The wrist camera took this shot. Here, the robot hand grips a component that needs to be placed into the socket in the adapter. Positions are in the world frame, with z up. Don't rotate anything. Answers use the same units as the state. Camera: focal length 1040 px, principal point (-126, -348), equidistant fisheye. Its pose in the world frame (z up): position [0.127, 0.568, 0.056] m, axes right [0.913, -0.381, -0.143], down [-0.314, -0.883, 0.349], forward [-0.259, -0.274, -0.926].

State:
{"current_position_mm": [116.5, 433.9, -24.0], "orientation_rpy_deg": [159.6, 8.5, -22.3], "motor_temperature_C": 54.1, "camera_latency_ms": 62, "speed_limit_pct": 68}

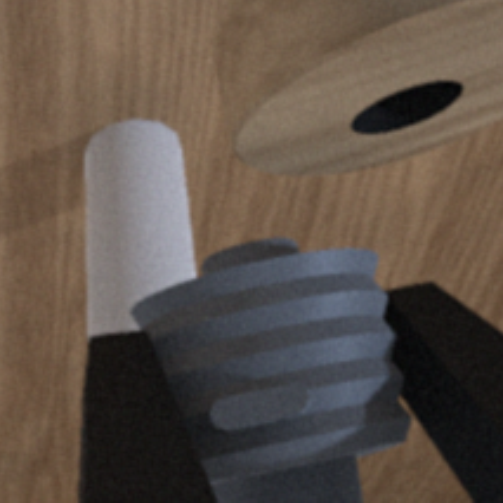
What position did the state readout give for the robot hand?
[116.5, 433.9, -24.0]
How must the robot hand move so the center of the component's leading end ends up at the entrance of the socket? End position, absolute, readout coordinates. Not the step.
[142.2, 450.2, -28.7]
